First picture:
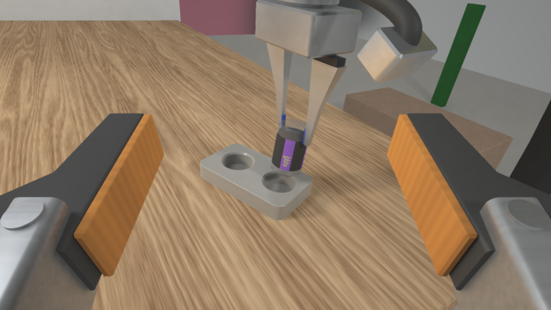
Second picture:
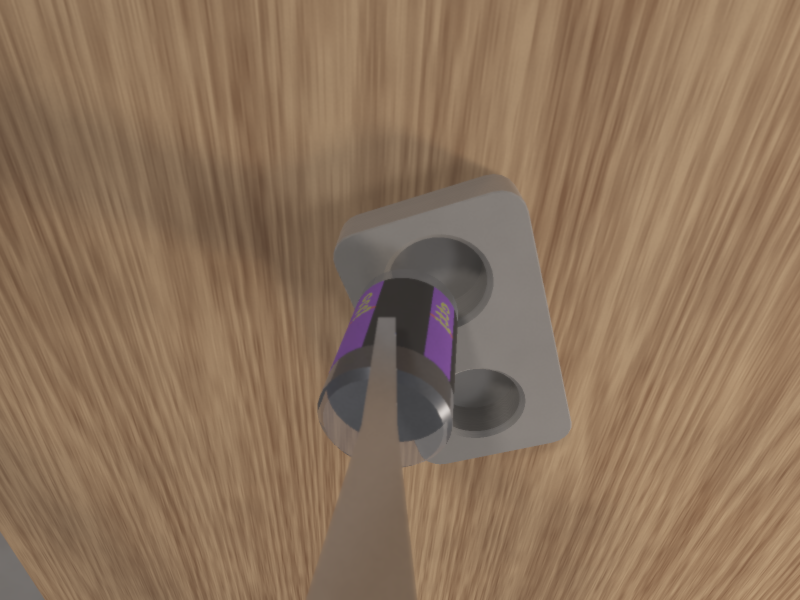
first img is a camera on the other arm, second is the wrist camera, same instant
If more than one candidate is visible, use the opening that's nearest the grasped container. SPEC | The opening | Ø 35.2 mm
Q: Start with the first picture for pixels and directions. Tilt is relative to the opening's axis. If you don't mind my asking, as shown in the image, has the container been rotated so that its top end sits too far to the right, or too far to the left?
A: Its top end sits 5° too far to the right.
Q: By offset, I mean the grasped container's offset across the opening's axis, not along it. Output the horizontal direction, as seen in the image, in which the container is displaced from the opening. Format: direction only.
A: right
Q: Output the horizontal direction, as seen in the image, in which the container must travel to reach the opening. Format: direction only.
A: left
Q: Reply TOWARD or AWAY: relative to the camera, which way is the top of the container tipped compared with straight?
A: AWAY
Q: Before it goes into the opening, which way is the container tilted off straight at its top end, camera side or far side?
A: Far side
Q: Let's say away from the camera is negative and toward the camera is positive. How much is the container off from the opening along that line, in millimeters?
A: -9.8 mm
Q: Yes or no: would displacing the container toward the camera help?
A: Yes
